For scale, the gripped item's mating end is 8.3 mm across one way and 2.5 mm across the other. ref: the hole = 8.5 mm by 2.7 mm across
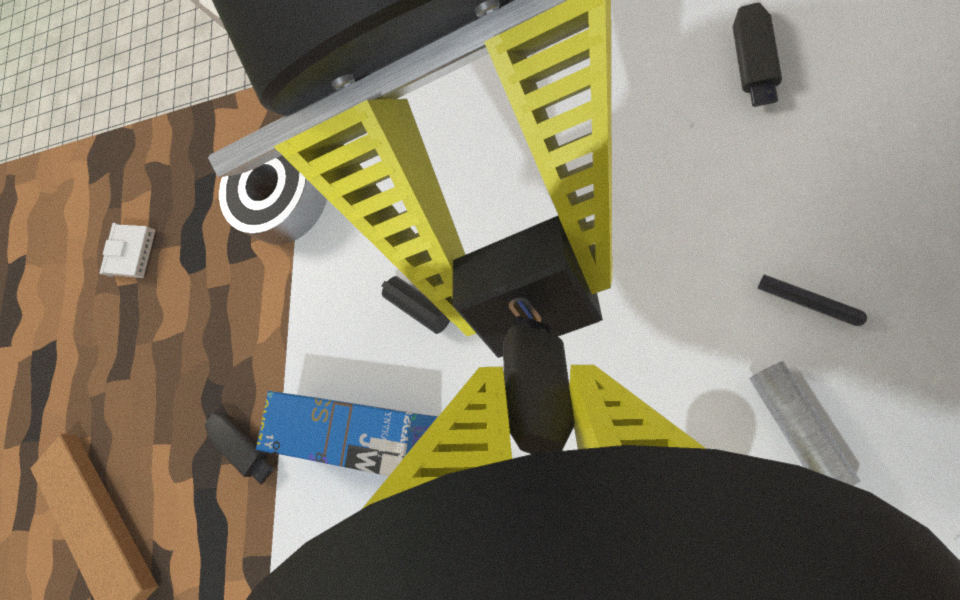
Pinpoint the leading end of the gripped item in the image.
x=532, y=323

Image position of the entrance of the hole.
x=525, y=312

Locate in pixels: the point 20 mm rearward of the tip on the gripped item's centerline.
x=536, y=381

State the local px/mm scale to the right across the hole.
4.5

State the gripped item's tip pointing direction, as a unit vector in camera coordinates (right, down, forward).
[0.03, -0.54, 0.84]

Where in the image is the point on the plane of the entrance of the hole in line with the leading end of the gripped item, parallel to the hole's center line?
x=531, y=315

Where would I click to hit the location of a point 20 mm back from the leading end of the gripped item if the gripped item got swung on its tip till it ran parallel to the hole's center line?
x=540, y=398

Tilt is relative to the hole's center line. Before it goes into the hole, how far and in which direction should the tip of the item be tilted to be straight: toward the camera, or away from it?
15° toward the camera

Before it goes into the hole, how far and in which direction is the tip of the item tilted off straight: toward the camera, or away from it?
15° away from the camera

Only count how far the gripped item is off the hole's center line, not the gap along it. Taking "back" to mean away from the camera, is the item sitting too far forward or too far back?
too far back

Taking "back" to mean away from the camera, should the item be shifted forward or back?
forward

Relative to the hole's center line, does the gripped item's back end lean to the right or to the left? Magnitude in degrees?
1 degree left

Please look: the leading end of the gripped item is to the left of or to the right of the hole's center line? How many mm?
1.3 mm right

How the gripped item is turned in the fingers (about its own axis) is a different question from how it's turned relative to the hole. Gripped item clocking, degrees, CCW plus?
-22°

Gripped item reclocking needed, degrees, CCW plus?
+22°

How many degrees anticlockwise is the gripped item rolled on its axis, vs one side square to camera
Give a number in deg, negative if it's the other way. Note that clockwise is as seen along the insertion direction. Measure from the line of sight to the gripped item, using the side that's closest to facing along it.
-27

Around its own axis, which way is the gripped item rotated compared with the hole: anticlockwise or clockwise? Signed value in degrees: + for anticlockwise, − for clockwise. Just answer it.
+41
